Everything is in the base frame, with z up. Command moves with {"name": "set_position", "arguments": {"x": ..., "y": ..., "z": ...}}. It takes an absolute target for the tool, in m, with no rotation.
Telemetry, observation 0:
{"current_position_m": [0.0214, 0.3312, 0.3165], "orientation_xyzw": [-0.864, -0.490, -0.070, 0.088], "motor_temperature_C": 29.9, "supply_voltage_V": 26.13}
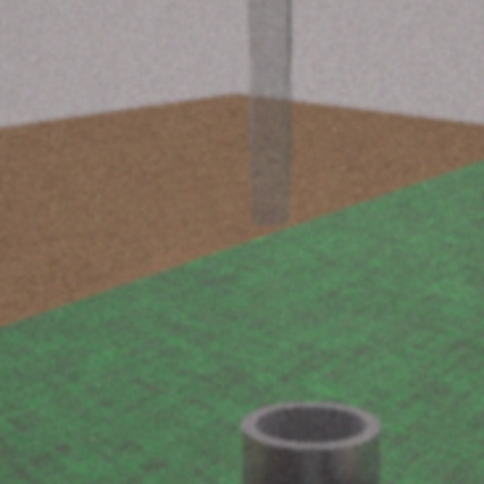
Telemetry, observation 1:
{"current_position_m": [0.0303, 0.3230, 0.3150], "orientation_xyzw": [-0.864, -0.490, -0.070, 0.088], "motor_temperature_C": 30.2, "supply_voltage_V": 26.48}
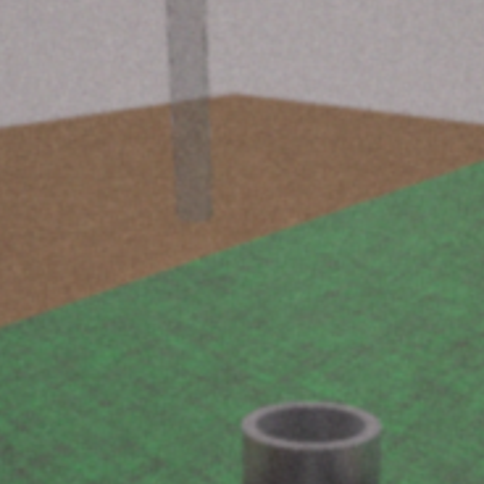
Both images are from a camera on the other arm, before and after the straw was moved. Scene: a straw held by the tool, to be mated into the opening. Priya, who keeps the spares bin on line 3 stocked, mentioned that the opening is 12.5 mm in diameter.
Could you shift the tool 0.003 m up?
{"name": "set_position", "arguments": {"x": 0.0303, "y": 0.3230, "z": 0.3180}}
